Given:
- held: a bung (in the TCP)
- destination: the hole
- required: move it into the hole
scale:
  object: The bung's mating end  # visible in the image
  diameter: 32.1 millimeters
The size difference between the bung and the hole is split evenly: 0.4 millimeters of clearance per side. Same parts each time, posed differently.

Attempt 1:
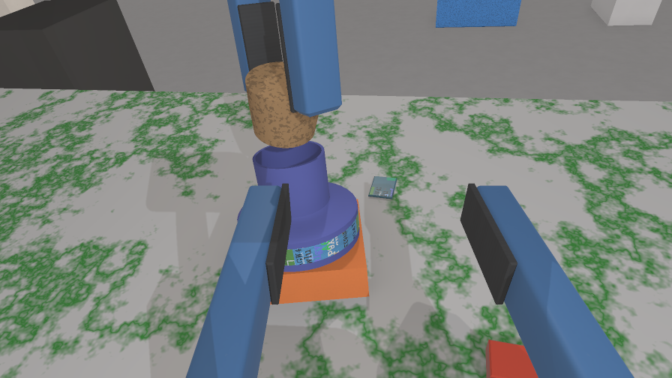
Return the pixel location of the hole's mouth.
[288, 153]

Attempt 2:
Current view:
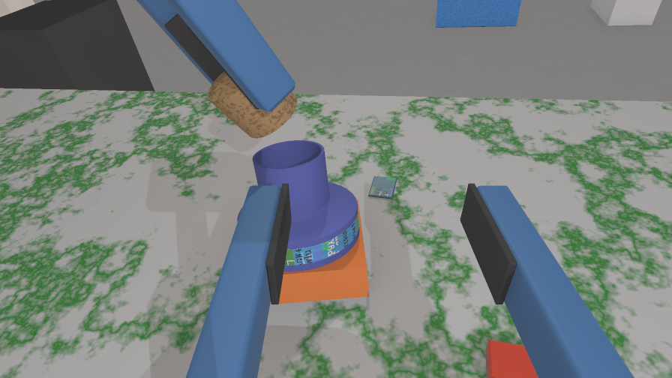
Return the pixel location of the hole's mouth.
[288, 153]

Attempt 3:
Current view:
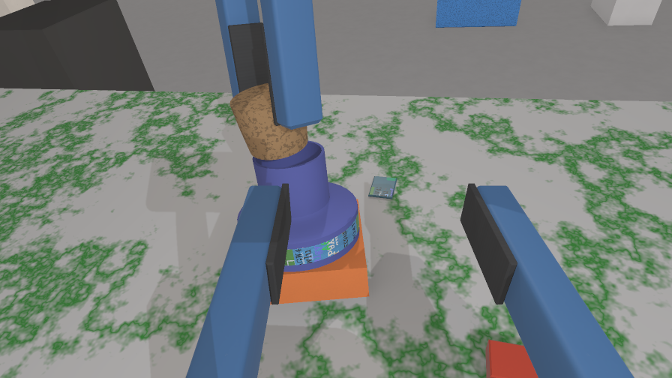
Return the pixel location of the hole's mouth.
[288, 153]

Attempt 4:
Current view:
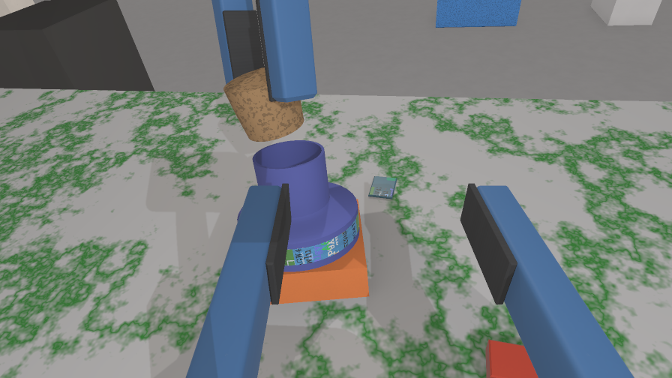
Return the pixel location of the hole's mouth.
[288, 153]

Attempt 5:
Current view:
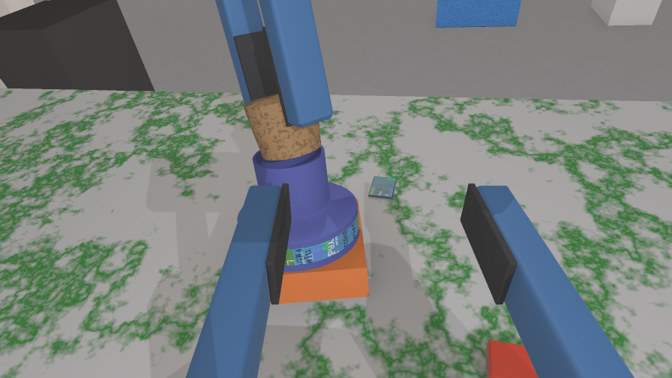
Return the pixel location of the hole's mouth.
[288, 153]

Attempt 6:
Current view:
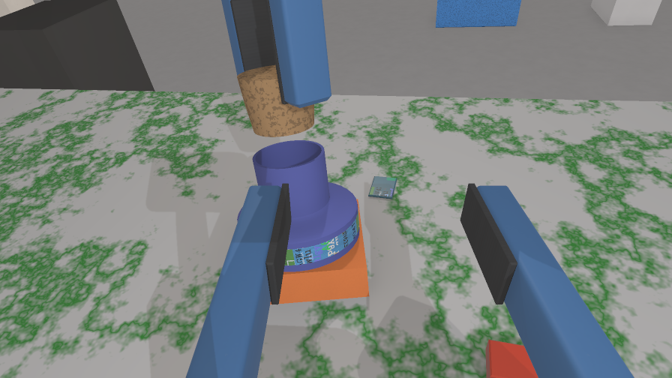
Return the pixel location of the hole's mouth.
[288, 153]
